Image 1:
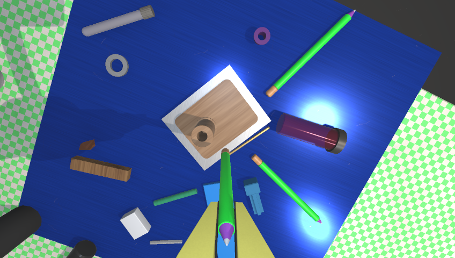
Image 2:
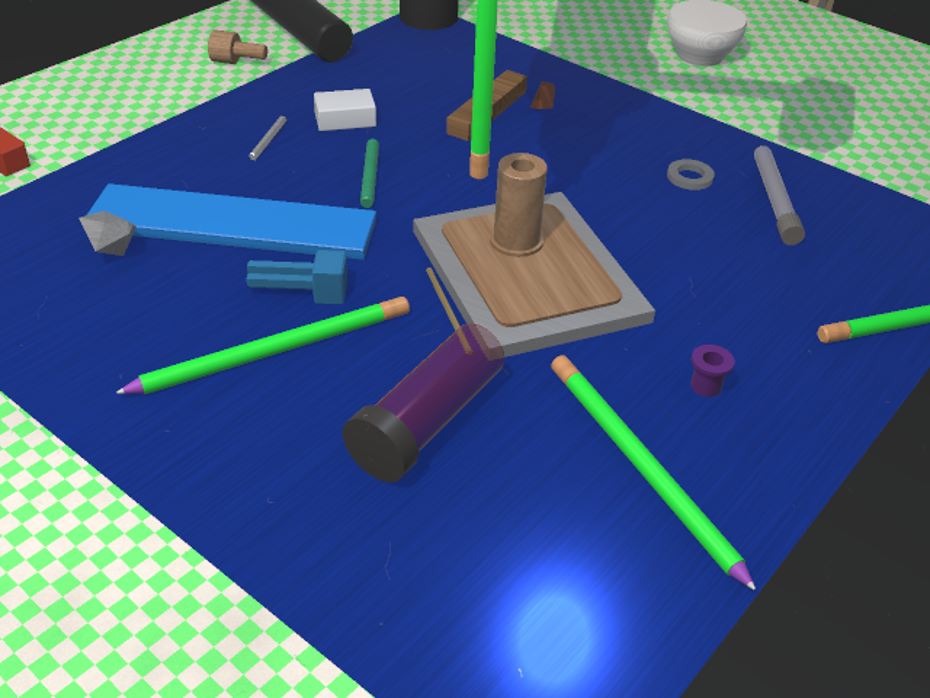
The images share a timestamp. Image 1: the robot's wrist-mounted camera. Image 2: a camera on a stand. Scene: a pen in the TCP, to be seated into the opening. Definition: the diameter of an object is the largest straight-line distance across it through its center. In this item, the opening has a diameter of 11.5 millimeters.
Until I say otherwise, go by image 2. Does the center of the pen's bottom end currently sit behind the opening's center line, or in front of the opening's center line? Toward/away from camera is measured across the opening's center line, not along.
in front
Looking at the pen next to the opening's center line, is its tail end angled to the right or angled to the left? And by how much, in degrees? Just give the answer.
left, 0.1°
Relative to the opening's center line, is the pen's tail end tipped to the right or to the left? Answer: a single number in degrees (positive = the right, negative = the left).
-0.1
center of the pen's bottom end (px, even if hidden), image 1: (225, 151)
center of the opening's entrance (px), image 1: (202, 136)
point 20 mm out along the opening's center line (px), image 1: (199, 141)
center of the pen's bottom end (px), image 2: (478, 175)
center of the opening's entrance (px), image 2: (522, 165)
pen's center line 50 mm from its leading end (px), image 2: (483, 78)
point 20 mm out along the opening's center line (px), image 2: (525, 129)
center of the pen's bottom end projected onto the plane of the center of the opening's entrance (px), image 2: (478, 185)
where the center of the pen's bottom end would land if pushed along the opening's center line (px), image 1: (225, 150)
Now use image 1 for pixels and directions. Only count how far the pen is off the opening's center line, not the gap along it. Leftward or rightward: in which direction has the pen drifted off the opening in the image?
Rightward
